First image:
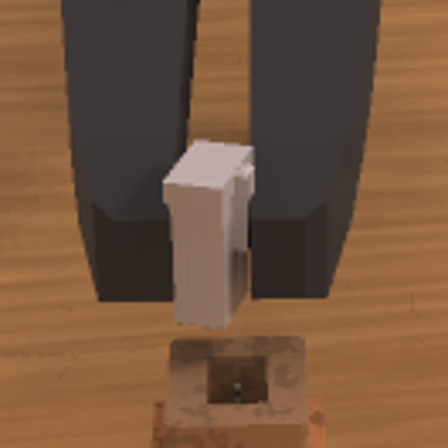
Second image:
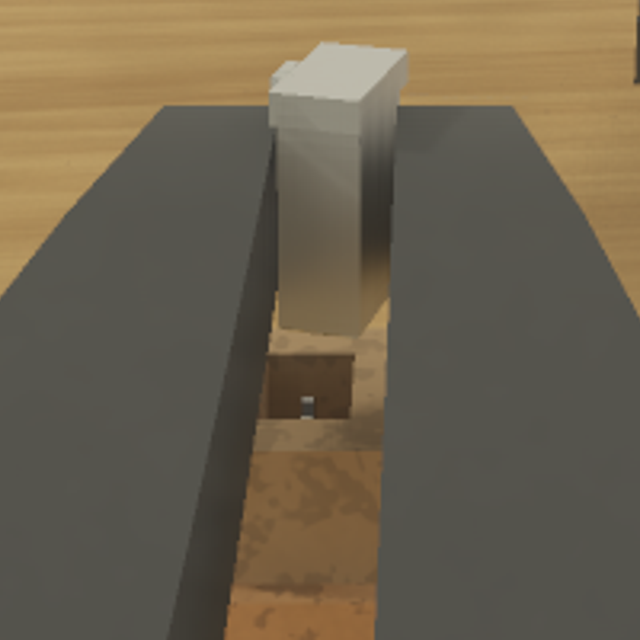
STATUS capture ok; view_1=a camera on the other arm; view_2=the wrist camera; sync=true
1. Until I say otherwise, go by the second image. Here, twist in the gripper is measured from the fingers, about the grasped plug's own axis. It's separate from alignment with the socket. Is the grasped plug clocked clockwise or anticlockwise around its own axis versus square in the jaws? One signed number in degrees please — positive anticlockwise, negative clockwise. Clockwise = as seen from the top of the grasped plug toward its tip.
-16.4
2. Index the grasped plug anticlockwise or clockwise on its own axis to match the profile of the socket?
Anticlockwise
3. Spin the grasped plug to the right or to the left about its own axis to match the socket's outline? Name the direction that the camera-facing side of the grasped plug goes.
Right
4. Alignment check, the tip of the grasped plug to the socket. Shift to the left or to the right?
Left
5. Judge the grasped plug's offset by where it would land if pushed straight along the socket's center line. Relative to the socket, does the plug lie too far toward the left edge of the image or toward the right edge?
It lies too far toward the right edge.
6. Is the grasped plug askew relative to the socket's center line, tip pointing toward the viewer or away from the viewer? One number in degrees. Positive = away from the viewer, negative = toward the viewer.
0.0
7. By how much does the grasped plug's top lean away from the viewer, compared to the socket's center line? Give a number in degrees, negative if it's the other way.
0.0
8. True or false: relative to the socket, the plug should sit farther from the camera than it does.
True
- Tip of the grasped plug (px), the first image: (212, 307)
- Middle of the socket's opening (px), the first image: (237, 379)
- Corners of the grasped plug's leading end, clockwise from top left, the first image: (200, 285), (250, 291), (225, 331), (173, 324)
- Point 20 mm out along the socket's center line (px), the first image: (232, 188)
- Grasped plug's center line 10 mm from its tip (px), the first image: (209, 212)
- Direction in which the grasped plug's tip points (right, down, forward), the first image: [-0.04, 0.89, 0.45]
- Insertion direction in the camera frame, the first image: [-0.04, 0.89, 0.45]
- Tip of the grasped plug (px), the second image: (340, 308)
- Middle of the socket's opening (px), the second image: (307, 385)
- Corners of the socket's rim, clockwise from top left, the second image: (267, 353), (354, 353), (350, 419), (256, 419)
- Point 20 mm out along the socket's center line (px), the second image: (305, 75)
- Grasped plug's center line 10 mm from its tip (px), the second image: (340, 149)
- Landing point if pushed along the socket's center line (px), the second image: (341, 406)
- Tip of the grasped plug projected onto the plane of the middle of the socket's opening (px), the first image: (214, 365)
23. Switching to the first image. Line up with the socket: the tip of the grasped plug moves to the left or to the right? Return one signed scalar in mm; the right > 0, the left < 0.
2.1
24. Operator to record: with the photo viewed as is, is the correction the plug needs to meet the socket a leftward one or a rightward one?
Rightward
